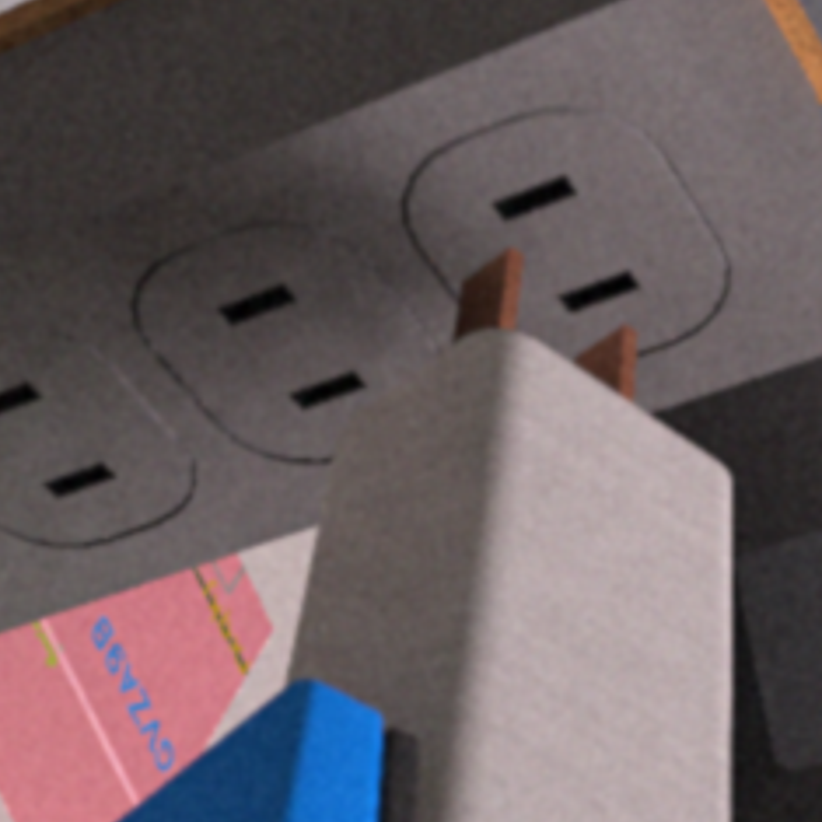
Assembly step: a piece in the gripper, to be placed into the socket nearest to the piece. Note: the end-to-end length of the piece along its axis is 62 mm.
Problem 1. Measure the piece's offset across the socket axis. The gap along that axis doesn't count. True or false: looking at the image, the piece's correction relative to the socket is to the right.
True
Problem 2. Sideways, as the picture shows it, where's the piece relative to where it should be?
Too far left
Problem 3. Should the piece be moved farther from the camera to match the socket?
Yes
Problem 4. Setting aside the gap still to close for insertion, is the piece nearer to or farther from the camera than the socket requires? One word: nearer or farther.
nearer
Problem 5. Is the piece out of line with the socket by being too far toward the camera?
Yes
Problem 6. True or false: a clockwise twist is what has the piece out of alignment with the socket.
False
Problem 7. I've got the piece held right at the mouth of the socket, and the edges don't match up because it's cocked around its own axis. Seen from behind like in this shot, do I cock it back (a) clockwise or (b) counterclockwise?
a
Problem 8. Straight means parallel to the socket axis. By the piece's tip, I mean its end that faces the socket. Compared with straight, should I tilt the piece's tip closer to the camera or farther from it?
Farther from the camera.
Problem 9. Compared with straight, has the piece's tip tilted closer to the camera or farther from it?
Closer to the camera.
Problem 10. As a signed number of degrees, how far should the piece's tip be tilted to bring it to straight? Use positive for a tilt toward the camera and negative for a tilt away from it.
-2.9°
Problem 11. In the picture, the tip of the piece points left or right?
right
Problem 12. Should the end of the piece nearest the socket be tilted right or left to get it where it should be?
left
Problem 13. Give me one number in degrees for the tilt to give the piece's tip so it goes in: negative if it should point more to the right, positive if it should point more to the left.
+4.3°
